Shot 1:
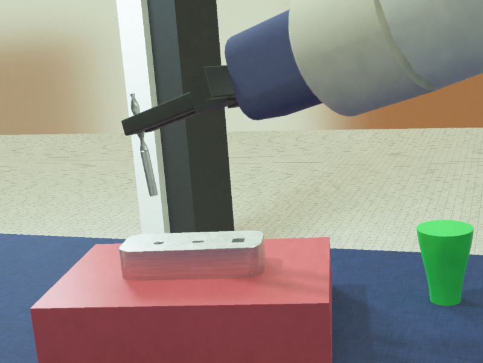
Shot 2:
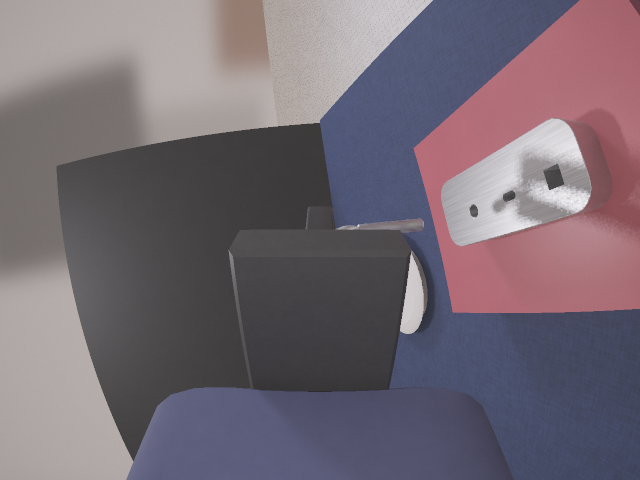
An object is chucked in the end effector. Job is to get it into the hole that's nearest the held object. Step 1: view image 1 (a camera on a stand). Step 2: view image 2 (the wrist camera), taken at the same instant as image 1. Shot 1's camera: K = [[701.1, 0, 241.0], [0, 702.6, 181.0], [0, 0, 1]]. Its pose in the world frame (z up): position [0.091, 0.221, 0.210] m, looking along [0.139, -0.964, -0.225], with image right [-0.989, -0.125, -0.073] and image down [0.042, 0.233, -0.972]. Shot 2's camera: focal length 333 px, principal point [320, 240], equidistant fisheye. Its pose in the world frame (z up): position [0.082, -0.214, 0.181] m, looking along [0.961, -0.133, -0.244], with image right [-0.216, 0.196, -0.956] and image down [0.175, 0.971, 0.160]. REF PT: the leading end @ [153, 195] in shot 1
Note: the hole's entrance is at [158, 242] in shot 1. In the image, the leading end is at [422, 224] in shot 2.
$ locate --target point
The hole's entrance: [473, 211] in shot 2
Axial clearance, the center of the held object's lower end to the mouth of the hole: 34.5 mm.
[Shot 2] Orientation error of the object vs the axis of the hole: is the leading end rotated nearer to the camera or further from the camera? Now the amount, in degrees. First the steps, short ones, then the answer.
Leading end at [422, 224]
20 mm back along its center line: [382, 228]
If it were straight, that would be at [384, 230]
The difference has a component of 2.6 px further from the camera
At about 0.93 px/mm, that's 2.6 / 0.93 = 2.8 mm
Its rear end leans asin(2.8 / 20) = 8° that way, so its leading end points nearer to the camera
Final answer: nearer, 8°

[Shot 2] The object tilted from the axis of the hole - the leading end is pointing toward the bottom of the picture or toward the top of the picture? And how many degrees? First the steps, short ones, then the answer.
Leading end at [422, 224]
20 mm back along its center line: [382, 228]
If it were straight, that would be at [384, 230]
The difference has a component of 2.7 px toward the top of the picture
At about 2.21 px/mm, that's 2.7 / 2.21 = 1.2 mm
Its rear end leans asin(1.2 / 20) = 3° that way, so its leading end points toward the bottom of the picture
Final answer: down, 3°
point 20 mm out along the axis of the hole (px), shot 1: [155, 215]
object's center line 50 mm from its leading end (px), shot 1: [138, 123]
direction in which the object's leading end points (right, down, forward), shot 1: [0.19, 0.97, 0.13]
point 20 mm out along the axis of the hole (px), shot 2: [444, 215]
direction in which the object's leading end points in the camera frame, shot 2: [0.99, -0.10, 0.11]
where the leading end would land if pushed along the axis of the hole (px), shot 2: [475, 215]
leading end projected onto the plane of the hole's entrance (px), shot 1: [158, 243]

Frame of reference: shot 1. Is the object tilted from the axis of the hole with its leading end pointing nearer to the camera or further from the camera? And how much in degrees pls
nearer, 7°
